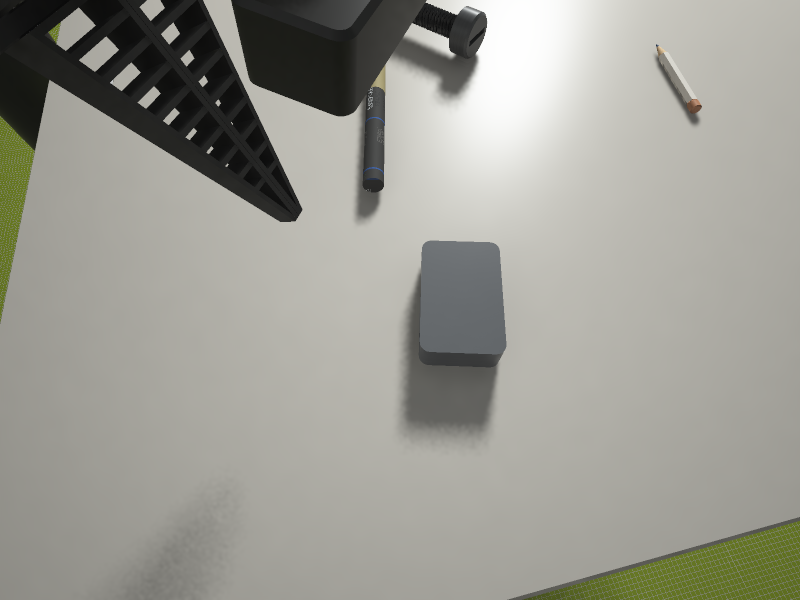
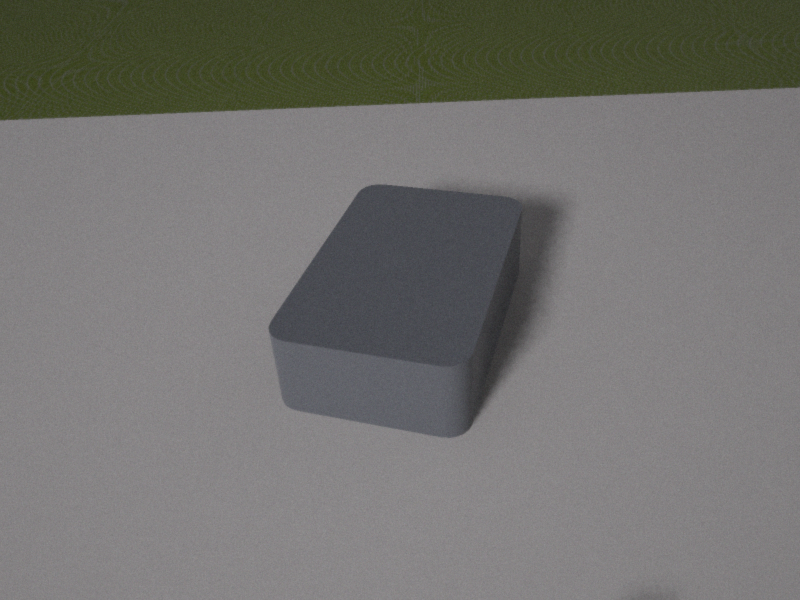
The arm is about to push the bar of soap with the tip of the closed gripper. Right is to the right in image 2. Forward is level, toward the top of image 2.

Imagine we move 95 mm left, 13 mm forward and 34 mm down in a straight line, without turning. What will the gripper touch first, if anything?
Nothing
